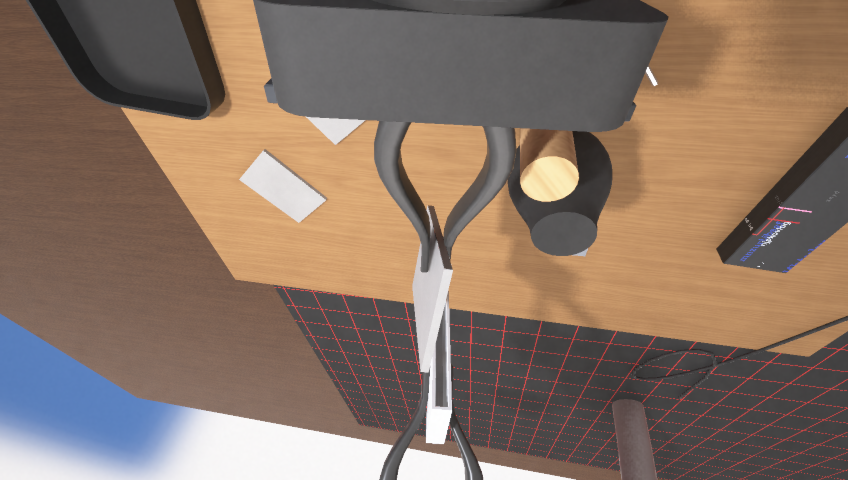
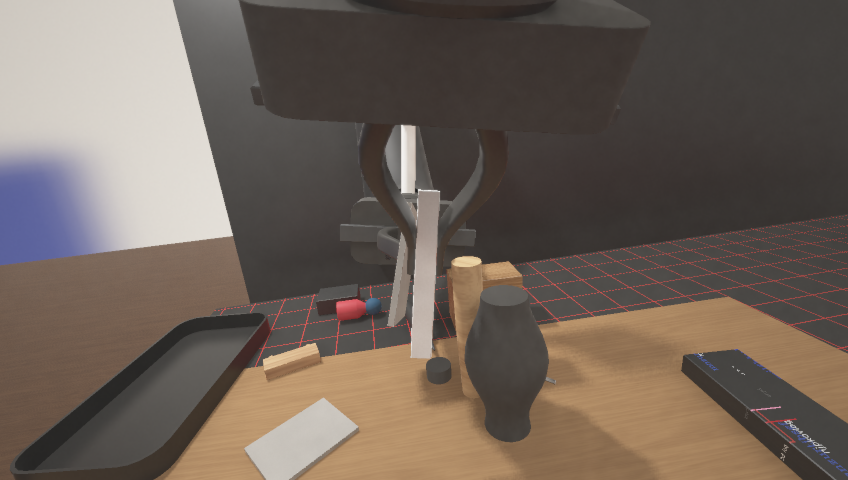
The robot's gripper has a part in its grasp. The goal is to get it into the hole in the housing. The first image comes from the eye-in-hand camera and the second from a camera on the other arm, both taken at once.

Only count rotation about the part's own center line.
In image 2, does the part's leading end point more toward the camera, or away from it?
Toward
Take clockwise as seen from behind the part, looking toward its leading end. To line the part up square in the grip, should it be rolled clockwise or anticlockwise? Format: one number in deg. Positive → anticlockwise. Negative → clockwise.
-6.1
